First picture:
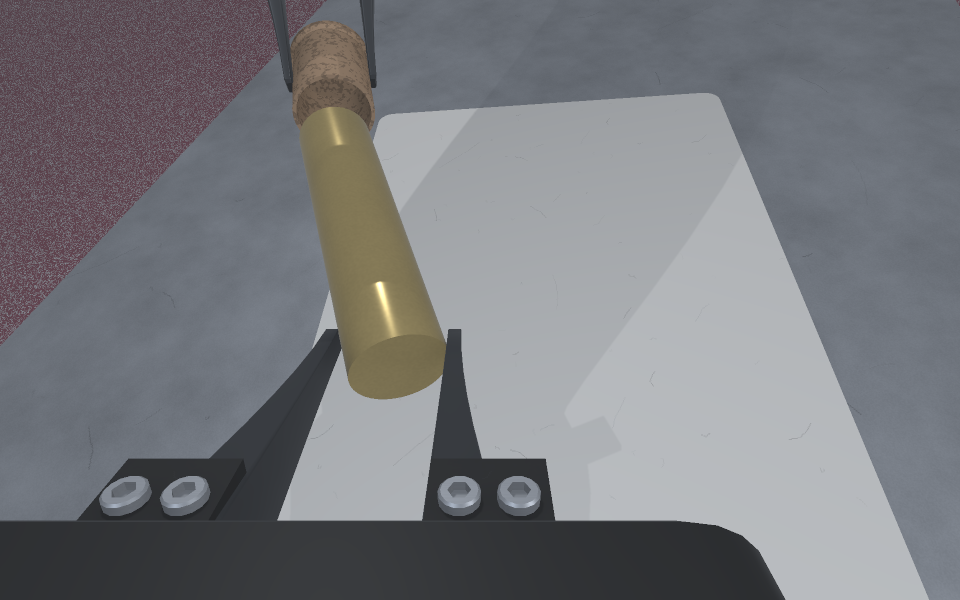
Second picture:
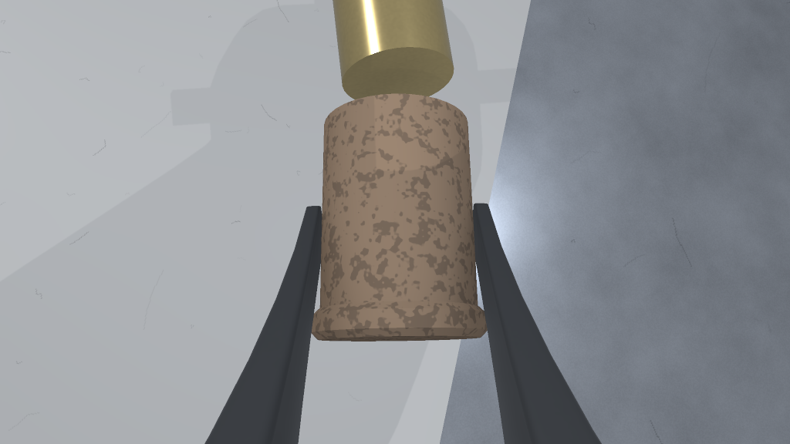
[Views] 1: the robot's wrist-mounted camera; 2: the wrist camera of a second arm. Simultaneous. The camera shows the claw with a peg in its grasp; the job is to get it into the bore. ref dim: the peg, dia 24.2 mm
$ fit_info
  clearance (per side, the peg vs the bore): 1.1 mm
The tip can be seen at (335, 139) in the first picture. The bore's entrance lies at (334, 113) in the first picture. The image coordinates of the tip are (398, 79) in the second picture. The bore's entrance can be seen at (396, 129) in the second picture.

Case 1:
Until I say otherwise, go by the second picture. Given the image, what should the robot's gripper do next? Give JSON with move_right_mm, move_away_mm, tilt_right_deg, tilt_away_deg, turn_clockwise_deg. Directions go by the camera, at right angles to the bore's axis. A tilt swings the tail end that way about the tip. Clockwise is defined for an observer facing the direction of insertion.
{"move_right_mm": -0.6, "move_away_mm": -2.5, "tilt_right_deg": 6, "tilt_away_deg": 1, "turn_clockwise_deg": 0}
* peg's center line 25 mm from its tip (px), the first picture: (346, 179)
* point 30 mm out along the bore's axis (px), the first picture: (338, 161)
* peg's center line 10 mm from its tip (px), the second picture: (392, 38)
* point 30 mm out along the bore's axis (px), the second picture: (393, 3)
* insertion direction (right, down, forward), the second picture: [0.01, 0.97, -0.25]
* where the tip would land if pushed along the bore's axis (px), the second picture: (399, 134)
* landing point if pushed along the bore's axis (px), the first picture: (333, 119)

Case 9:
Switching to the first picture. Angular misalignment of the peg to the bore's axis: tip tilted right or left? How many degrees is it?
left, 6 deg

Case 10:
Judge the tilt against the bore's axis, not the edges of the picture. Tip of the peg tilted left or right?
Left
